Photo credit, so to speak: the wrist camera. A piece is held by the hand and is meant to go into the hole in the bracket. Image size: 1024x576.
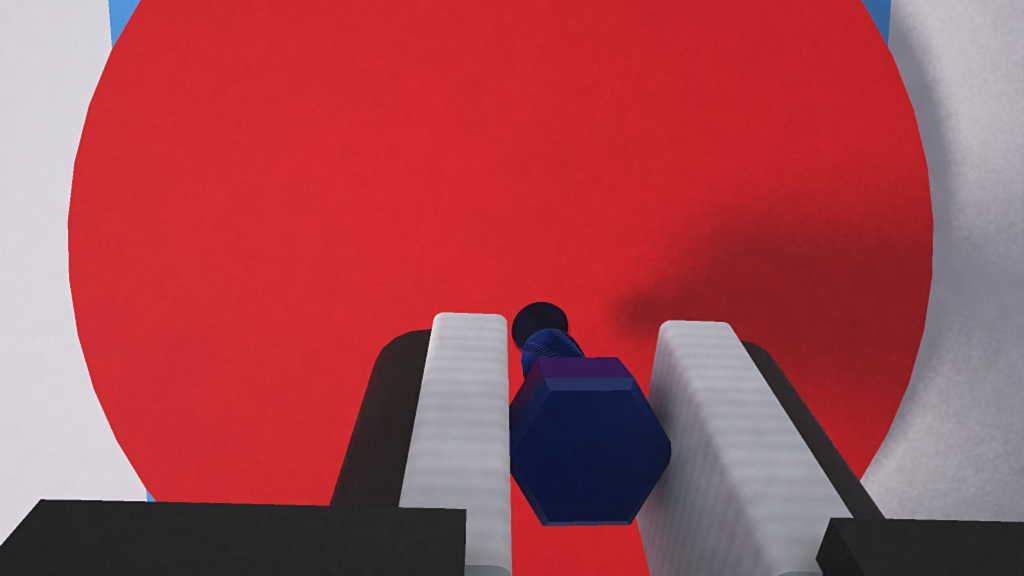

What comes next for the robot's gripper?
It's lined up and straight, so push it straight in.

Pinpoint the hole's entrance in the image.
(541, 331)

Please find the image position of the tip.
(550, 356)

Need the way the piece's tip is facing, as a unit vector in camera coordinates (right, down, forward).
[-0.03, -0.13, 0.99]

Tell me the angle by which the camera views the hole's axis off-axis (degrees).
12

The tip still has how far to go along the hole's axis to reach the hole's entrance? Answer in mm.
Can't tell exactly when looking along the axis: roughly 7 to 18 mm. A look from the side would help.

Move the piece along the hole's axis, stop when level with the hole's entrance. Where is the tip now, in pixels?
(541, 333)
